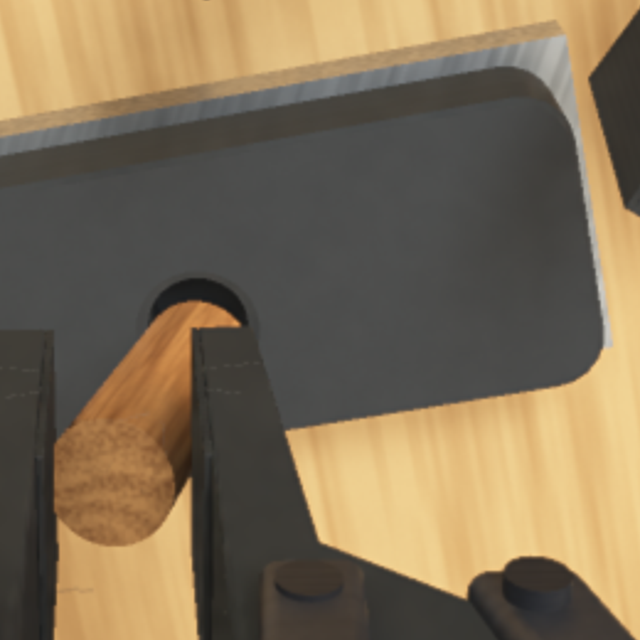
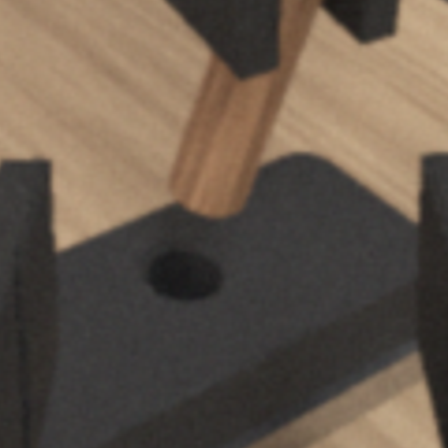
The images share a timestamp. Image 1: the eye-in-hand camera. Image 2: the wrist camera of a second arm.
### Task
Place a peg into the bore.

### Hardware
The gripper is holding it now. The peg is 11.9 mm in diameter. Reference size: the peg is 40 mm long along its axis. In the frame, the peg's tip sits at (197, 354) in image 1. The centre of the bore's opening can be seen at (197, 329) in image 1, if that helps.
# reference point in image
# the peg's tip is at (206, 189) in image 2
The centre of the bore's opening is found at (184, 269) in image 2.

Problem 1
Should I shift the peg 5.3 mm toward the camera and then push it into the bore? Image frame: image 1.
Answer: Not yet. That move goes the wrong way. Tilt the peg's tail end 10° right and 7° away from the camera, pivoting on its tip. Move the peg 5.3 mm away from the camera. Then guide it straight in.
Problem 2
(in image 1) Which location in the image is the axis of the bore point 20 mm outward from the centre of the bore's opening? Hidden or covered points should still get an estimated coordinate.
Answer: (192, 402)
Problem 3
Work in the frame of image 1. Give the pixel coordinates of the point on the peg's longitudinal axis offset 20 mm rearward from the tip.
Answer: (158, 411)
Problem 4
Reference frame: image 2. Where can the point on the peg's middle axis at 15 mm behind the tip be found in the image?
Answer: (235, 109)
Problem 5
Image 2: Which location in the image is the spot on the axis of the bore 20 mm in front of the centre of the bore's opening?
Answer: (193, 164)
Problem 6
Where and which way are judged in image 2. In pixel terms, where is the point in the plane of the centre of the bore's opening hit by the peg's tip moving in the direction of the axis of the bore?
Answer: (197, 290)
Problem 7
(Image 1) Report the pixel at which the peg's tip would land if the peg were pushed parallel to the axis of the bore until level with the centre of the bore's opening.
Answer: (201, 288)
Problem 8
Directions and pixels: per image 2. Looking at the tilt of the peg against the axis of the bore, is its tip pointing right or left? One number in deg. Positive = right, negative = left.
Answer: -12
